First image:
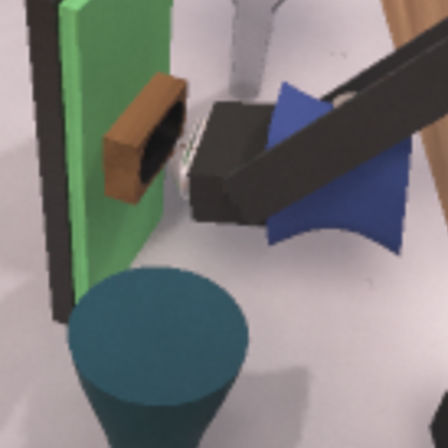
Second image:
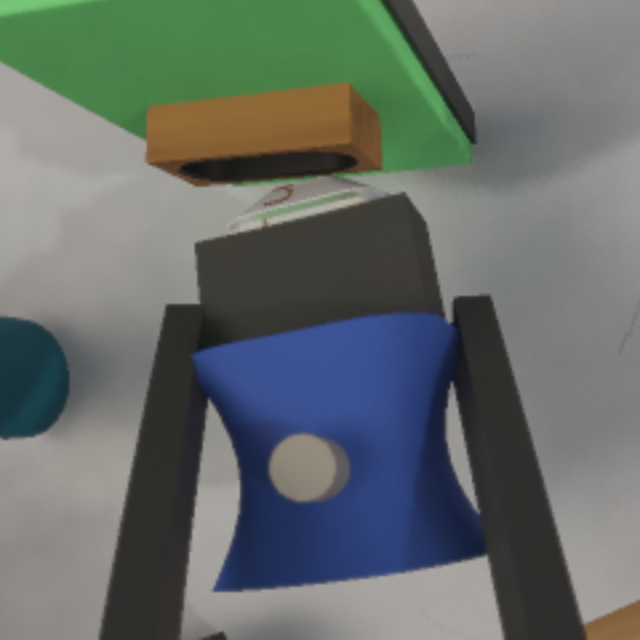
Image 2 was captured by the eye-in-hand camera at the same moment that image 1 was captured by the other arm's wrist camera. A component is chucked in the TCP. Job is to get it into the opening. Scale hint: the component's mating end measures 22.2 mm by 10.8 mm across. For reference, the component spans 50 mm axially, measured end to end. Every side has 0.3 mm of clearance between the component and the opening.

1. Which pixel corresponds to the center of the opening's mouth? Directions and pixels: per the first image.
(162, 141)
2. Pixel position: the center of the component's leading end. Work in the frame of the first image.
(175, 157)
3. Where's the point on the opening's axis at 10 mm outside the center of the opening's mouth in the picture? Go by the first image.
(206, 154)
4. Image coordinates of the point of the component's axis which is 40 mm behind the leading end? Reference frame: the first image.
(360, 169)
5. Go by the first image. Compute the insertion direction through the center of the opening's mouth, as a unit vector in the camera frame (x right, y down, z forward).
[-0.93, -0.31, 0.23]
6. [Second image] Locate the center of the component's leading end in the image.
(306, 188)
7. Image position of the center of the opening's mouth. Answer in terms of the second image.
(266, 167)
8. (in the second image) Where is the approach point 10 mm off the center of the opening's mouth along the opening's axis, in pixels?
(267, 245)
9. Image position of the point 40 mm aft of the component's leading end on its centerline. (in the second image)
(351, 495)
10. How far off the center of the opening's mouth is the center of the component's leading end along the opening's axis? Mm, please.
1.9 mm
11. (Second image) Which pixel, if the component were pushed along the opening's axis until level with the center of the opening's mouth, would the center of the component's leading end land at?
(305, 174)
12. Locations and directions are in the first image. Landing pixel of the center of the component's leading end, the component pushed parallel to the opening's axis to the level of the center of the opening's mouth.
(167, 155)
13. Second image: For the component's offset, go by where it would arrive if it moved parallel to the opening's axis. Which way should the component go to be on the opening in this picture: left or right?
left
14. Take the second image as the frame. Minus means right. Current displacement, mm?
-5.1 mm
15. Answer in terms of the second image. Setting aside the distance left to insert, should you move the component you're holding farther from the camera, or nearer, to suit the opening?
Nearer
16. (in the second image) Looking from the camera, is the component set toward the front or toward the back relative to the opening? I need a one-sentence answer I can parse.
It is set toward the back.
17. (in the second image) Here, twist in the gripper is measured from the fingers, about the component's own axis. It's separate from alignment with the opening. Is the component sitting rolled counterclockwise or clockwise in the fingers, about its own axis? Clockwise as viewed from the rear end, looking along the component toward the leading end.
counterclockwise
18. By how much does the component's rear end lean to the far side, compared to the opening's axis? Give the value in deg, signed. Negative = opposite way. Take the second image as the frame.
-11
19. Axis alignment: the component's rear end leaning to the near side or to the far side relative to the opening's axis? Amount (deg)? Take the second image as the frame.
near side, 11°
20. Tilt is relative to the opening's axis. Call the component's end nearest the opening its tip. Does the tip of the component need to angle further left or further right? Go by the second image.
Further right
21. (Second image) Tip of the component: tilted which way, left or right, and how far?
6° to the left
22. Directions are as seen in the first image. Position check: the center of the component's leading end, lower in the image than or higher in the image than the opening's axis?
lower
